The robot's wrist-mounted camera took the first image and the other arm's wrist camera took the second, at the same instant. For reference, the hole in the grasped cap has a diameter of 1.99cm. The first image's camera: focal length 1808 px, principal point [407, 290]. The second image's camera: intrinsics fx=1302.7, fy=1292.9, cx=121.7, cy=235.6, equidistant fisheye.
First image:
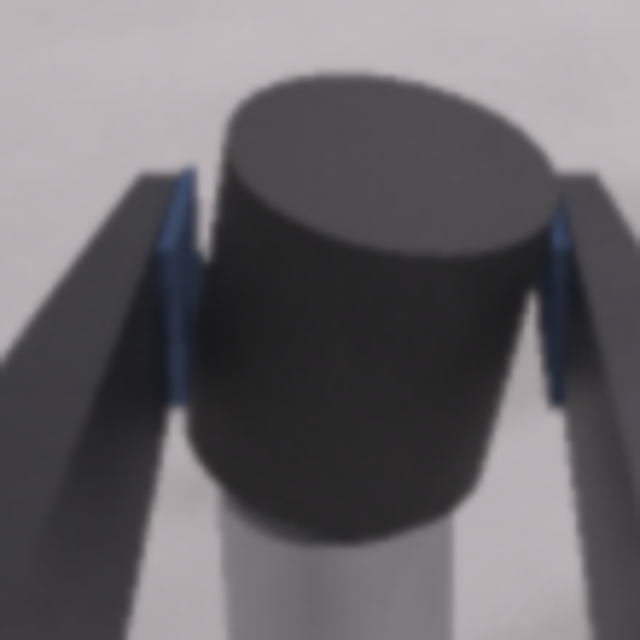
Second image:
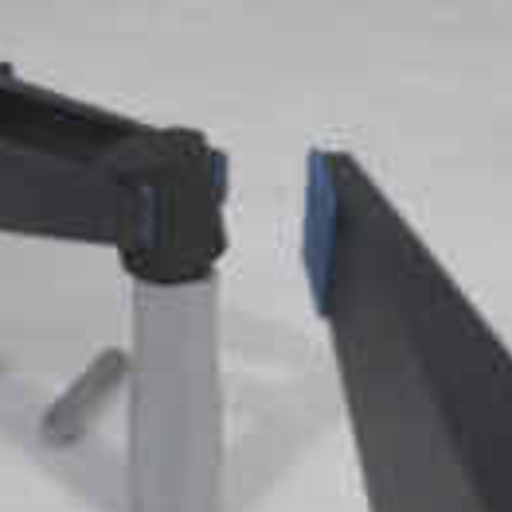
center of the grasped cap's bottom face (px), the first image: [335, 433]
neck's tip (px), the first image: [336, 473]
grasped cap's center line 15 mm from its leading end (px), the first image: [367, 280]
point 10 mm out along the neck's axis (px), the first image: [333, 365]
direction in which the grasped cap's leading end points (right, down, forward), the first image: [-0.19, 0.81, 0.56]
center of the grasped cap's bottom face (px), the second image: [174, 254]
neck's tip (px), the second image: [175, 270]
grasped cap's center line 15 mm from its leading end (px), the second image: [160, 193]
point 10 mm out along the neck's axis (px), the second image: [175, 228]
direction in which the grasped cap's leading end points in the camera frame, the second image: [0.22, 0.89, 0.41]
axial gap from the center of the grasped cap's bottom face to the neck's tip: 4 mm
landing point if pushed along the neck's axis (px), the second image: [174, 270]
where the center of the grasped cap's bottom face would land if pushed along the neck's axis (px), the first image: [336, 474]

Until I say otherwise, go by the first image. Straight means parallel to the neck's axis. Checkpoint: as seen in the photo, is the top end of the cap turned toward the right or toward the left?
right

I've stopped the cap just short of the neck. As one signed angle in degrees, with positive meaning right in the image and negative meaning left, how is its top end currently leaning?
11°

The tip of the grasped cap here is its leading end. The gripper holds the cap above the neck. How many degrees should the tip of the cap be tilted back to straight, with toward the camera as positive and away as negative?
+7°

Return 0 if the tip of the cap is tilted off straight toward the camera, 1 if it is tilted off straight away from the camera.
1

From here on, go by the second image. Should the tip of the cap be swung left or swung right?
It should be swung left.

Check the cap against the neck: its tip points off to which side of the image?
Right
